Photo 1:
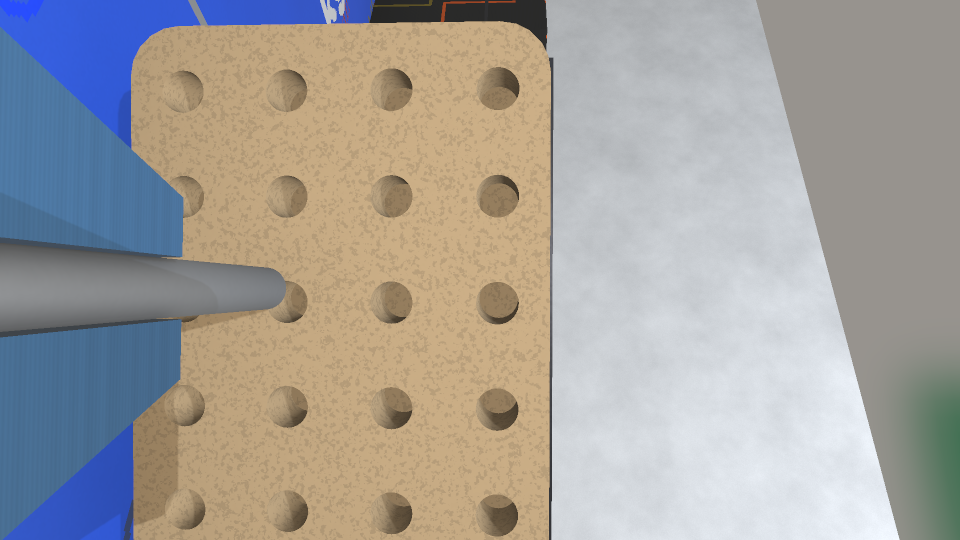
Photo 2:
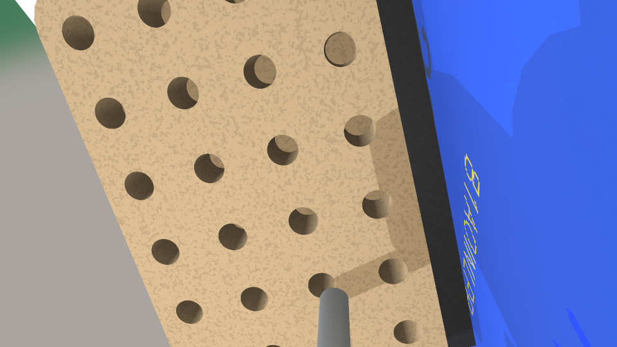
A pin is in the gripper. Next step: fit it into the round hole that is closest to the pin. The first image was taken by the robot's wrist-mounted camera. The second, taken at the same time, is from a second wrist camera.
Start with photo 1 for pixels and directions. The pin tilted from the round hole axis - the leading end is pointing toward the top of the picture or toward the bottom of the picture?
down
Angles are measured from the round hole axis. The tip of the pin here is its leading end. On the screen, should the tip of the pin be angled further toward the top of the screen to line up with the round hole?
Yes
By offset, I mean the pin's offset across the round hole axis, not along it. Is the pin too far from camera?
Yes
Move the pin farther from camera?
No
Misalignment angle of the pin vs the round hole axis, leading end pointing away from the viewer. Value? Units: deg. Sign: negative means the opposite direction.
1
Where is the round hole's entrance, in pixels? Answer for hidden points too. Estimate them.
(286, 302)
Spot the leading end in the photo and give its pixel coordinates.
(265, 288)
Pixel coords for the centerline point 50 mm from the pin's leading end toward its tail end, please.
(57, 287)
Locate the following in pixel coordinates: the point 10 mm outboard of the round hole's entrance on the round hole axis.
(264, 306)
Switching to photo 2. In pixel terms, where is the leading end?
(334, 299)
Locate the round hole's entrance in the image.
(322, 285)
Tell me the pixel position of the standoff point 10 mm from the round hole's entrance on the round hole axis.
(320, 309)
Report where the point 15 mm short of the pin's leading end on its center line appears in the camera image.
(333, 344)
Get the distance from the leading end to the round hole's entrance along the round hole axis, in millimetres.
3.3 mm
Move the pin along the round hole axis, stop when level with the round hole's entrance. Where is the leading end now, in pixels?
(334, 292)
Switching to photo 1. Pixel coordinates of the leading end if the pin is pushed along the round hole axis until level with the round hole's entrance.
(272, 287)
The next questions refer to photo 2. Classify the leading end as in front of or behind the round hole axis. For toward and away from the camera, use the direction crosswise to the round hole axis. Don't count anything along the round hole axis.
behind
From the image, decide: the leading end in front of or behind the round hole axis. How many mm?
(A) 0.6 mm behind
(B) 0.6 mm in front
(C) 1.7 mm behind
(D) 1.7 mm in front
C
